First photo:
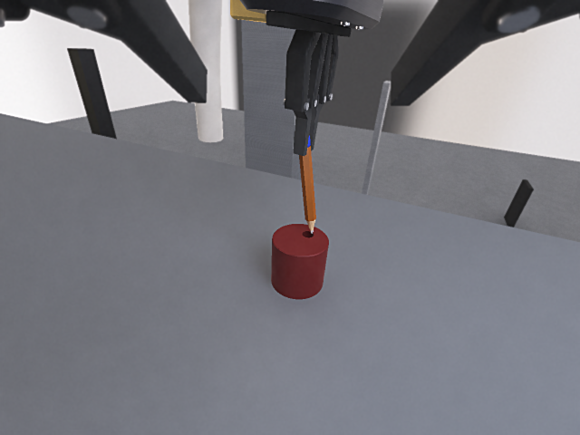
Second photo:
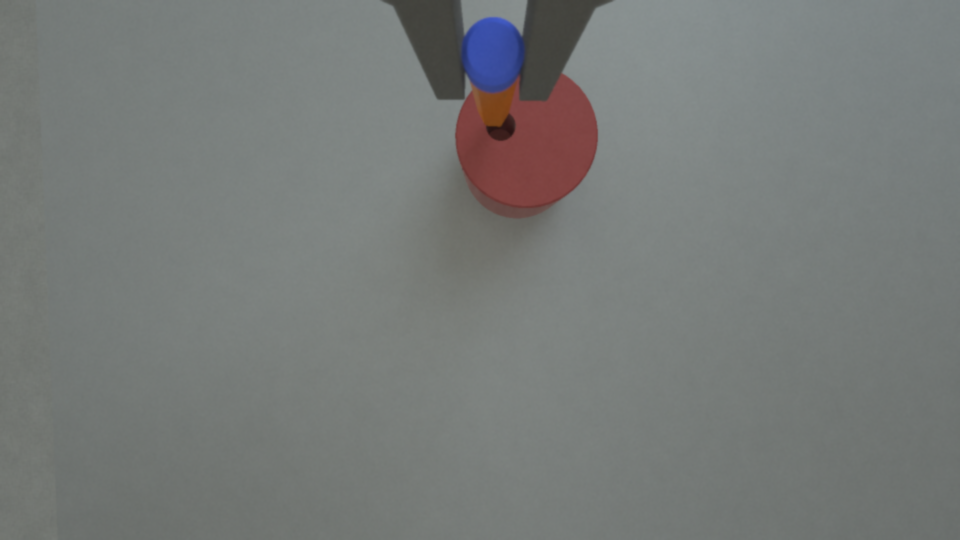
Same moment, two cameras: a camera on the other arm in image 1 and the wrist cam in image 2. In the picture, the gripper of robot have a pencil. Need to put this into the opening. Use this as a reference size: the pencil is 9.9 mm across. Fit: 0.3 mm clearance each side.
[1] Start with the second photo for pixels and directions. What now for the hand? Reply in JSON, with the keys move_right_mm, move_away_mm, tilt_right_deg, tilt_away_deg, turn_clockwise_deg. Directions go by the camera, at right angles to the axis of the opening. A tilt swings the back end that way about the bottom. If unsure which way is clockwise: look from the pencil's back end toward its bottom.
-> {"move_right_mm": 2.7, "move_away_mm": -2.7, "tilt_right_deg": 0, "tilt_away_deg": 10, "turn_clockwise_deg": 0}
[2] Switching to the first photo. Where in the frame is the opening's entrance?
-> (307, 234)
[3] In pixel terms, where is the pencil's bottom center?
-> (311, 233)
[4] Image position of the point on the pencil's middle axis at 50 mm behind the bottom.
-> (307, 180)
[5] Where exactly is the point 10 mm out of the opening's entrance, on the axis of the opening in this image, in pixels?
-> (308, 224)
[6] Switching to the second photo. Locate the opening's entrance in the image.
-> (500, 125)
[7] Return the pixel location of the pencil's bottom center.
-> (493, 117)
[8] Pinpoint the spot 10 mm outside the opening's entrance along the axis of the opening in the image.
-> (501, 117)
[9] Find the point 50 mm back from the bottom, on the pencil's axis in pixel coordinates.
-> (493, 91)
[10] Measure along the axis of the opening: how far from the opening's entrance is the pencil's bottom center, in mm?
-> 0.5 mm
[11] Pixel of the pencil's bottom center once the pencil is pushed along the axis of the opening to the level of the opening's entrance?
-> (493, 117)
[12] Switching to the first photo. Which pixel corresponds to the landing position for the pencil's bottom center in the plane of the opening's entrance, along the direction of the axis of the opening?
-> (311, 233)
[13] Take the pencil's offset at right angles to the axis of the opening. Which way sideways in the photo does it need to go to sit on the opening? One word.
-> left
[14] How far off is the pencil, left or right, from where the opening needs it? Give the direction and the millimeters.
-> 3.5 mm right
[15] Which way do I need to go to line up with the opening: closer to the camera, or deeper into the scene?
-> Closer to the camera.
